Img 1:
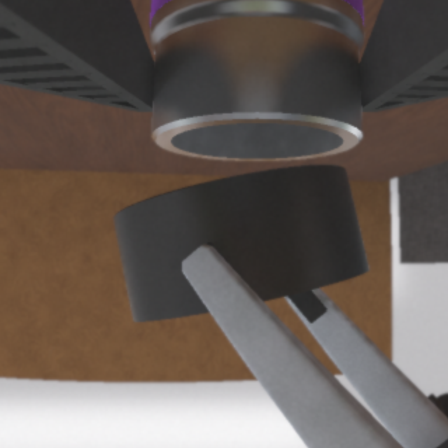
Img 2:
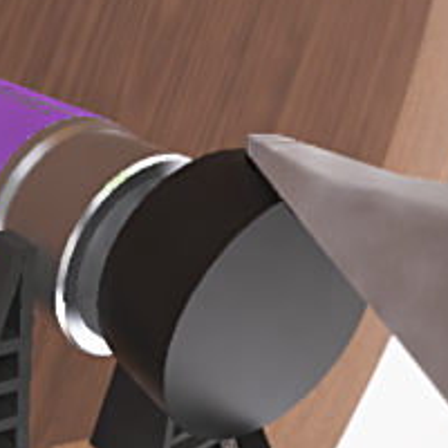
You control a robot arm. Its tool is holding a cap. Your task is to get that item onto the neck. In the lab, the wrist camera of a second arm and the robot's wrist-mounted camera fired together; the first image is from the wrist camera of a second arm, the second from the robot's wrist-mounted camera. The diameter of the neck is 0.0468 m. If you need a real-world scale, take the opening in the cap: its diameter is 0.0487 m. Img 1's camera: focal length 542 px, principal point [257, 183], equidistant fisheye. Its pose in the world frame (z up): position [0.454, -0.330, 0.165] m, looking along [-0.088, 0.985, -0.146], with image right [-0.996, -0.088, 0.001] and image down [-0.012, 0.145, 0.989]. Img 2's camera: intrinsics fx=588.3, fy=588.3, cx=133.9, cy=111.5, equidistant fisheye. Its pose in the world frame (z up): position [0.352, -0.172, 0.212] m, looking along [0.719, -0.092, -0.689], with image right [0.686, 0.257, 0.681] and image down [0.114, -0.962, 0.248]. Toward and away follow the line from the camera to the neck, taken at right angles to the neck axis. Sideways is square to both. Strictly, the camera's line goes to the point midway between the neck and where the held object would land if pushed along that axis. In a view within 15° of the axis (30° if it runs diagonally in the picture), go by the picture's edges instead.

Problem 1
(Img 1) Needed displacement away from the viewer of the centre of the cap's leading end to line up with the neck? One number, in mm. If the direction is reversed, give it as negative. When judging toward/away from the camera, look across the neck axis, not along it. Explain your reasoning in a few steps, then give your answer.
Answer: Img 1: leading end at [230, 196], neck at [257, 143]
Img 2: leading end at [210, 270], neck at [148, 261]
Let g be the gap along the axis, d the offset away from img 1's camera, and s the offset to the right in img 1
s ≈ -6.0 mm
In img 1 it looks 11.7 mm out along the axis: 0.98 g + 0.2 d + 0.01 s = 11.7
In img 2 it looks -4.6 mm across the axis (down is positive): -0.89 d + 0.45 s = -4.6
Solving: g = 11.6 mm, d = 2.1 mm
=> -2.1
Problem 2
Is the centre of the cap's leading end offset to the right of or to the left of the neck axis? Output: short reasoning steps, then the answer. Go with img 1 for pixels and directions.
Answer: Leading end at [230, 196], neck at [257, 143]
Gap along the axis ≈ 11.6 mm
Pushed straight on, it lands at [230, 145]
Its miss has a component of 26.6 px to the left
Scale that way ≈ 4.46 px/mm
Offset = 26.6 / 4.46 = 6.0 mm
=> left
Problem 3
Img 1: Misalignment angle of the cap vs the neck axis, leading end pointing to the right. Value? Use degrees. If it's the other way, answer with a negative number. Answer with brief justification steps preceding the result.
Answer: Leading end at [230, 196]
10 mm back along its center line: [239, 240]
If it were straight, that would be at [229, 241]
The difference has a component of 9.6 px to the right
At about 4.53 px/mm, that's 9.6 / 4.53 = 2.1 mm
Its back end leans asin(2.1 / 10) = 12° that way, so its leading end points to the left
=> -12
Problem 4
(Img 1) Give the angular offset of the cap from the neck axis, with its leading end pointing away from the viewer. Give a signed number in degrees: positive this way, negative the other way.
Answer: 1
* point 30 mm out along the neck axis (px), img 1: [257, 279]
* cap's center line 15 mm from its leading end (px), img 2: [259, 304]
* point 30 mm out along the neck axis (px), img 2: [264, 324]
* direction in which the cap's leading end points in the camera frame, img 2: [-0.52, -0.24, 0.82]
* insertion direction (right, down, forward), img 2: [-0.68, -0.23, 0.69]
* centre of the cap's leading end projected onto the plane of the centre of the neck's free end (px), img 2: [169, 249]
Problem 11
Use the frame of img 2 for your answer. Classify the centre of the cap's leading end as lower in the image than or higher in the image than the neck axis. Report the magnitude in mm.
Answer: 4.5 mm higher
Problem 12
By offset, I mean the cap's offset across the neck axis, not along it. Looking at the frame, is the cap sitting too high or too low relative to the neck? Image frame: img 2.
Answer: Too high
